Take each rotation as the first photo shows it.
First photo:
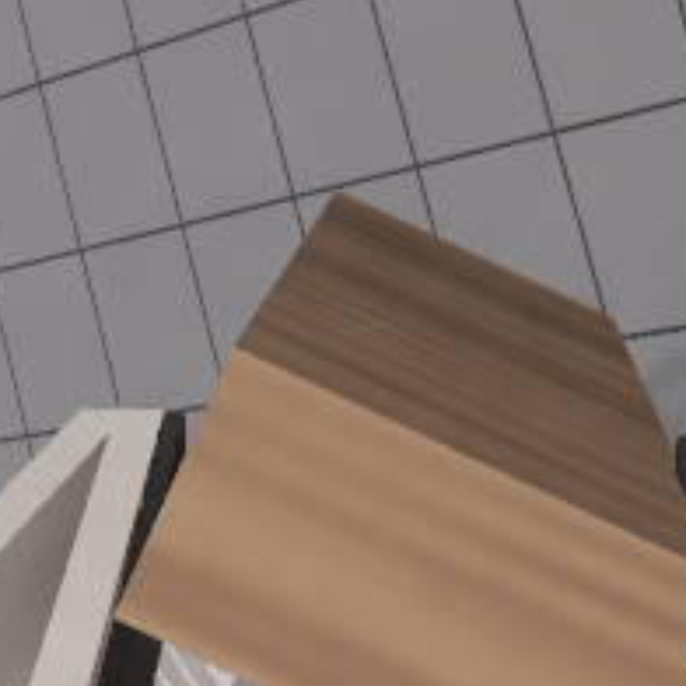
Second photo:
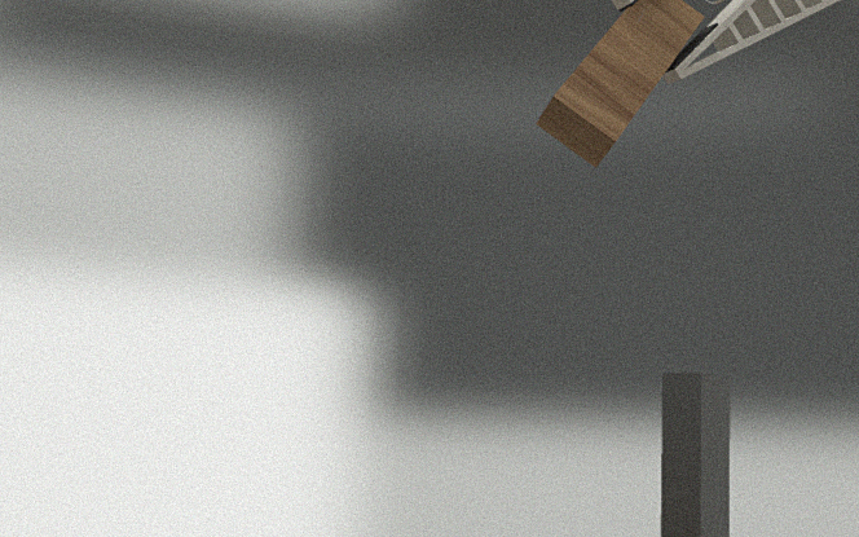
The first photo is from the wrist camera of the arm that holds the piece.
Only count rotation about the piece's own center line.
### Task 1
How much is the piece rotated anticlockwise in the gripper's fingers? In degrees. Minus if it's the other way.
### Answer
-22.1
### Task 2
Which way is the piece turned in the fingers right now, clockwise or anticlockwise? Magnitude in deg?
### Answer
clockwise, 22.1°
